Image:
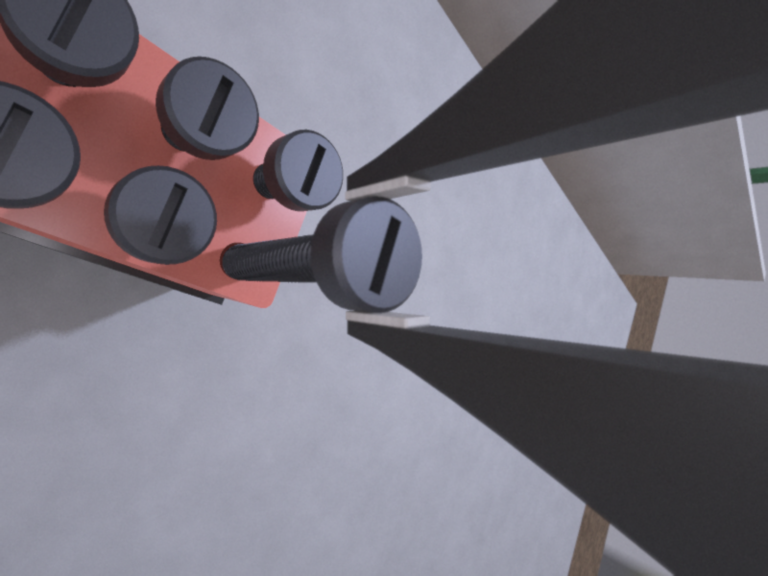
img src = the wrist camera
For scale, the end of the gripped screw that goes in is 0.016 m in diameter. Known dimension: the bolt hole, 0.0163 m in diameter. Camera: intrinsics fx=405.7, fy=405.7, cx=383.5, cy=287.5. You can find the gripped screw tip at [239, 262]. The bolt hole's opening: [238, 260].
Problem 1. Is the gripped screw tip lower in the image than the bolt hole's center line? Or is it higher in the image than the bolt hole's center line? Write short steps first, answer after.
Tip at [239, 262], bolt hole at [238, 260]
Gap along the axis ≈ 0.5 mm
Pushed straight in, it lands at [238, 262]
Its miss has a component of 1.8 px down in the image
Scale that way ≈ 2.28 px/mm
Offset = 1.8 / 2.28 = 0.8 mm
=> Lower
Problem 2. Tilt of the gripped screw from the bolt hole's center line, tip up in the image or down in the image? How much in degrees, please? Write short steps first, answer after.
Tip at [239, 262]
50 mm back along its center line: [295, 259]
If it were straight, that would be at [295, 267]
The difference has a component of 7.9 px up in the image
At about 2.9 px/mm, that's 7.9 / 2.9 = 2.7 mm
Its tail end leans asin(2.7 / 50) = 3° that way, so its tip points down in the image
=> Down, 3°
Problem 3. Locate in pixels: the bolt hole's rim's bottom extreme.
[237, 279]
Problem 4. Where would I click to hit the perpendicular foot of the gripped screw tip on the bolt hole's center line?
[238, 260]
